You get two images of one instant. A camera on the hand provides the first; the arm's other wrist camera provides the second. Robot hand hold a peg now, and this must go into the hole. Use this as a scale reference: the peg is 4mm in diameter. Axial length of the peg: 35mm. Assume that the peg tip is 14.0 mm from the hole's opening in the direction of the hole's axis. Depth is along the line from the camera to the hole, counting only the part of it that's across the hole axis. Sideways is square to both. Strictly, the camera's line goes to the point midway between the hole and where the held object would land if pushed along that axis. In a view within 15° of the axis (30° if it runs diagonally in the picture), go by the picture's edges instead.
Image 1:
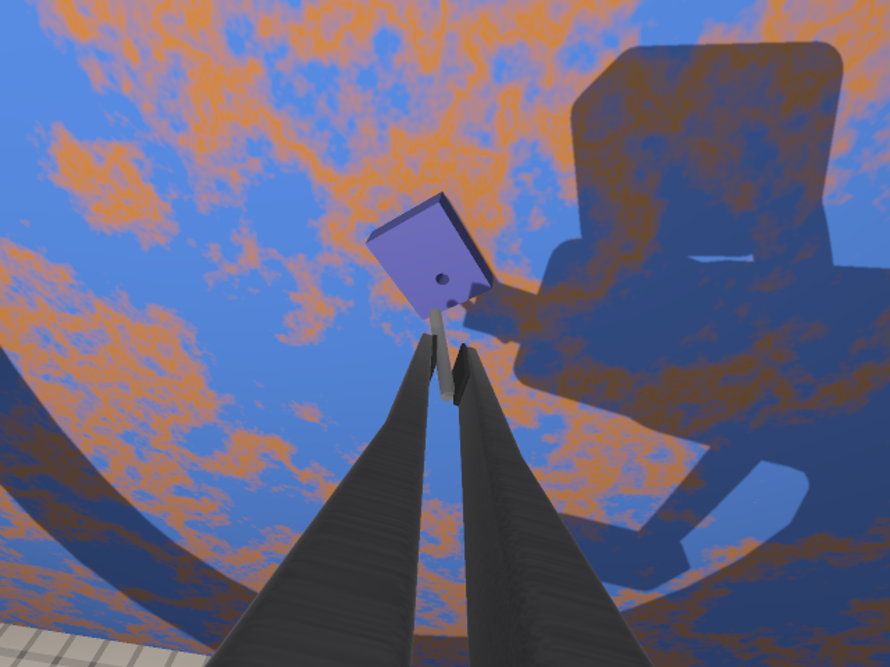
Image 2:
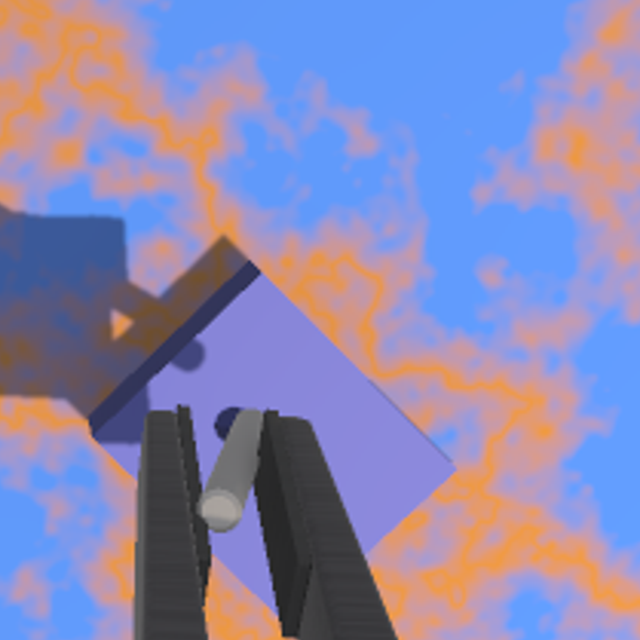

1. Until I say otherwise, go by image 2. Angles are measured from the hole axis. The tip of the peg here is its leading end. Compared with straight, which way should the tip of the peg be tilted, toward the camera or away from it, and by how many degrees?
Toward the camera, 9.3°
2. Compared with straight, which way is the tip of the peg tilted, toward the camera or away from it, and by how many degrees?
Away from the camera, 9.3°
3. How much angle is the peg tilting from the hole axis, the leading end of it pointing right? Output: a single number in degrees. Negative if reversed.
10.9
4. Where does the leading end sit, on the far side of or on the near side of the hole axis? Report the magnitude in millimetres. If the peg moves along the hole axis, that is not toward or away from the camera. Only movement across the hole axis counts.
near side, 4 mm
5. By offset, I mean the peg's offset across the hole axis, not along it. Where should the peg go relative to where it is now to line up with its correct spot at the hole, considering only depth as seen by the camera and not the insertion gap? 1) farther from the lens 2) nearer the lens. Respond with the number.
1
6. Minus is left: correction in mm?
-2 mm
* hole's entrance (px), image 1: (442, 279)
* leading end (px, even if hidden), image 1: (434, 312)
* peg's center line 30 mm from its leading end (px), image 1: (446, 383)
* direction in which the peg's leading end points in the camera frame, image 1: [-0.12, -0.68, 0.72]
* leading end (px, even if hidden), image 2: (252, 425)
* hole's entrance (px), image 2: (233, 425)
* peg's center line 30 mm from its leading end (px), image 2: (224, 497)
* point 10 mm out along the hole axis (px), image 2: (246, 449)
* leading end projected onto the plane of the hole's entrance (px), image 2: (233, 393)
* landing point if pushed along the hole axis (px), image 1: (440, 289)
